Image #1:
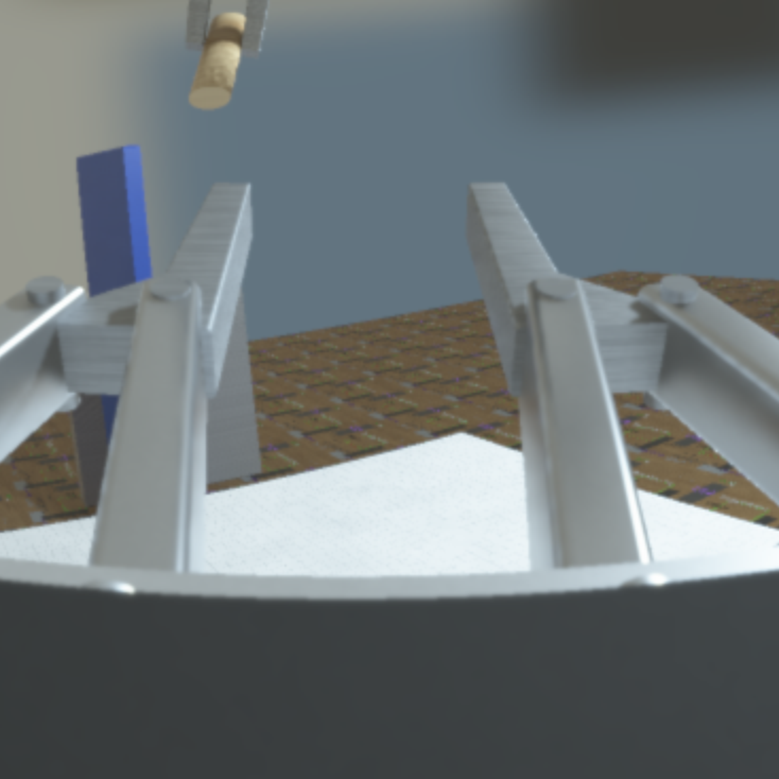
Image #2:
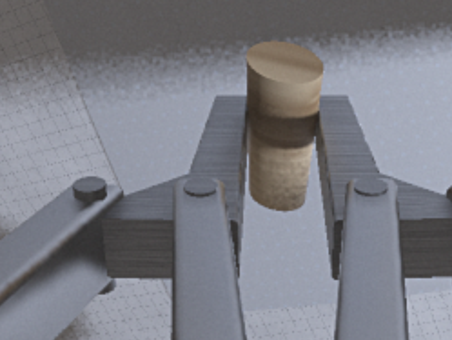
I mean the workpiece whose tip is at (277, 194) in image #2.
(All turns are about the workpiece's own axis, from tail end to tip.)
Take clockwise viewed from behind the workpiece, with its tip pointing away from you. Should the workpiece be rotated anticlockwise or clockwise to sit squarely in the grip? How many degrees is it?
15 deg anticlockwise
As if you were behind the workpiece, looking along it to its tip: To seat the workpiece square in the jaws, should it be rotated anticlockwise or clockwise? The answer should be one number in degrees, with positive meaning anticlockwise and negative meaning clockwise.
+15
